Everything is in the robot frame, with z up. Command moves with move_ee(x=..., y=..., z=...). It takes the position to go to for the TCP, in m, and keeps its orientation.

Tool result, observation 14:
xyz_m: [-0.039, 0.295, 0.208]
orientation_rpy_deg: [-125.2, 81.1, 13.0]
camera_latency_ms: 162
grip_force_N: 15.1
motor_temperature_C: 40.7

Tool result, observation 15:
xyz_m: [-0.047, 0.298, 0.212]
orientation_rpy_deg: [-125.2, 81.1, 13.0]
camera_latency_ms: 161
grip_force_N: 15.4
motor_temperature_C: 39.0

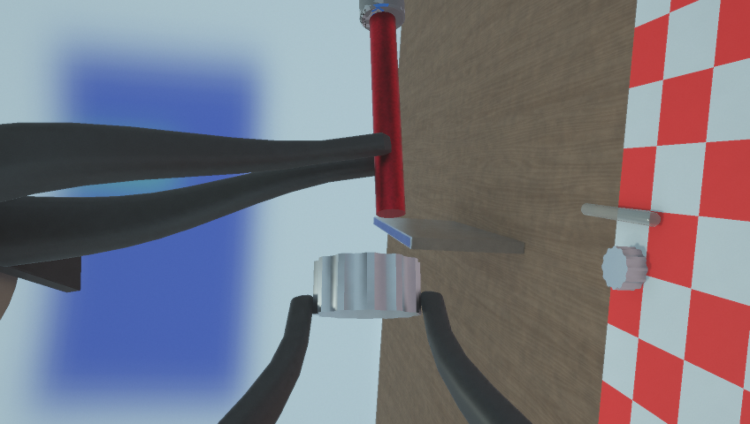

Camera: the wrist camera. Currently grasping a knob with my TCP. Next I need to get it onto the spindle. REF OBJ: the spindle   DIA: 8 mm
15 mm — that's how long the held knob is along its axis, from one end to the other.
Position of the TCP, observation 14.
[-0.039, 0.295, 0.208]
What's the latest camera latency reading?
161 ms
